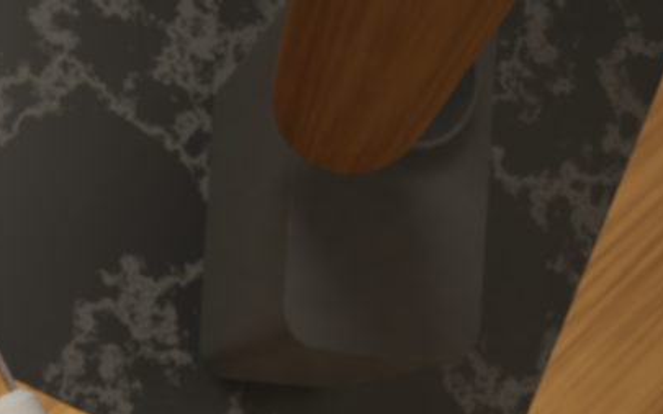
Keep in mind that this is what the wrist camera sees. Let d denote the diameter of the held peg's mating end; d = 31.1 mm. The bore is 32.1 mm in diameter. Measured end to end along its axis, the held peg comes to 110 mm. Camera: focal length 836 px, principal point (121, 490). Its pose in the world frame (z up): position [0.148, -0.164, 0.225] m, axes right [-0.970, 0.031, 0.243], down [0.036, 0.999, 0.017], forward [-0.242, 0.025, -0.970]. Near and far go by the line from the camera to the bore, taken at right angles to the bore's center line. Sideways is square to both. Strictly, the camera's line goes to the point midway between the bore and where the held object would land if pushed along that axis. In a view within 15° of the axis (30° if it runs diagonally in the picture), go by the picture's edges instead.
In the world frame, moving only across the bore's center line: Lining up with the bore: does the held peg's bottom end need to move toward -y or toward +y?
-y

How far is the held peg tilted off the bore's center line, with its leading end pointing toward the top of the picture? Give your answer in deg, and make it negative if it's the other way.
-11.4

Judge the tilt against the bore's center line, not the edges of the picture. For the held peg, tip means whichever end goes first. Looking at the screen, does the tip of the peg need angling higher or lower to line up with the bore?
Higher

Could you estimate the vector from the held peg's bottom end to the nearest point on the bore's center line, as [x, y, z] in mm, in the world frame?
[-23.1, -14.1, 0.0]

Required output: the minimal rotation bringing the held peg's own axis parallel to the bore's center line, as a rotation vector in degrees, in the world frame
[0, -19, 0]

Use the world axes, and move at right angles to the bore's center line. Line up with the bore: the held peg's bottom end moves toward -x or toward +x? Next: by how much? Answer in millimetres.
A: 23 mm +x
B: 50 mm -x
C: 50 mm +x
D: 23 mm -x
D

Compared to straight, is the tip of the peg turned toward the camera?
No

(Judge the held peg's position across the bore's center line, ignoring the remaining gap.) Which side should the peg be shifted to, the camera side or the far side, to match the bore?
The far side, 27 mm.
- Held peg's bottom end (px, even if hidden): (351, 96)
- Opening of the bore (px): (412, 68)
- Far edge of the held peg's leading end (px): (404, 47)
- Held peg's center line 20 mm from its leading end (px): (373, 46)
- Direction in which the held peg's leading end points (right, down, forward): [0.09, -0.04, 1.00]
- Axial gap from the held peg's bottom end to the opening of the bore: 14 mm
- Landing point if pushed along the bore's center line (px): (316, 126)
